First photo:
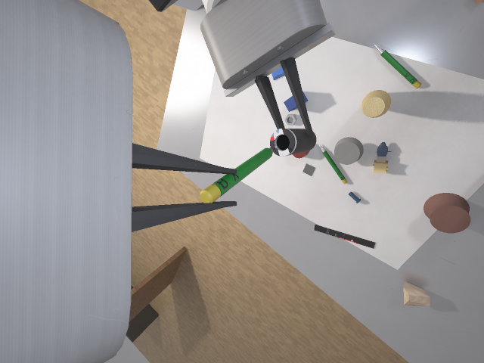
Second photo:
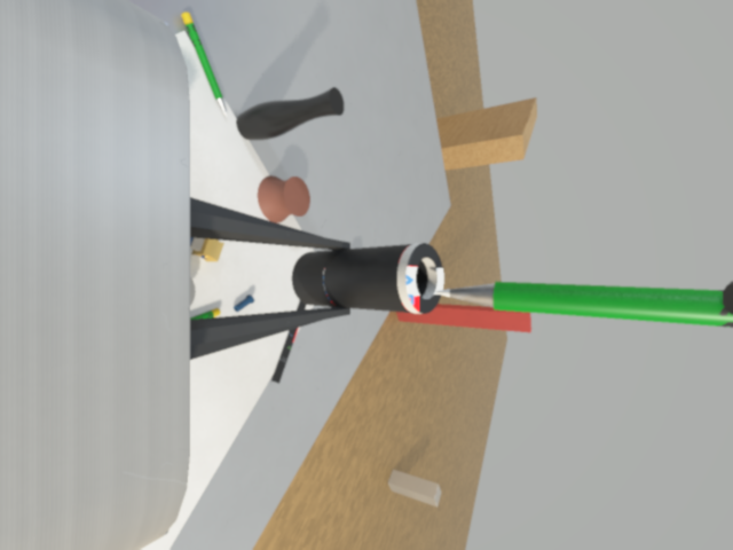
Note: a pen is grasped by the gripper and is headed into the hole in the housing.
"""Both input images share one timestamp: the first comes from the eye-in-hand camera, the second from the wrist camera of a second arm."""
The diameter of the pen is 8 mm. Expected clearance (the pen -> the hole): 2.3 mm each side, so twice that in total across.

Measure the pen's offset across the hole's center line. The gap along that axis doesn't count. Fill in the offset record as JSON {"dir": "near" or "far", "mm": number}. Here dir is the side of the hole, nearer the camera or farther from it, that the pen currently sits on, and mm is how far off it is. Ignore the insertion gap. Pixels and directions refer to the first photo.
{"dir": "far", "mm": 4}
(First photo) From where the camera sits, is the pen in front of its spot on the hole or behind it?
behind
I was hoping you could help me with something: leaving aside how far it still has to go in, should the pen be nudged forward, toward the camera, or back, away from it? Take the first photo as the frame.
forward
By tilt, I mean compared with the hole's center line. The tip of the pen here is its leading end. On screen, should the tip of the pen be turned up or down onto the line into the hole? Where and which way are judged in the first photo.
down
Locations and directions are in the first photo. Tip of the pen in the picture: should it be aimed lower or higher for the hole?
lower
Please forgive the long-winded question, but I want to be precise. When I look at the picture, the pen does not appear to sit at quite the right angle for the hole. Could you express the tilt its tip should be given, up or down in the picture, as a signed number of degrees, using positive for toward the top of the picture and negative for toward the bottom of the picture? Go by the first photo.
-13°
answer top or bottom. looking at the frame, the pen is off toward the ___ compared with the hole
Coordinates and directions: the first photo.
bottom
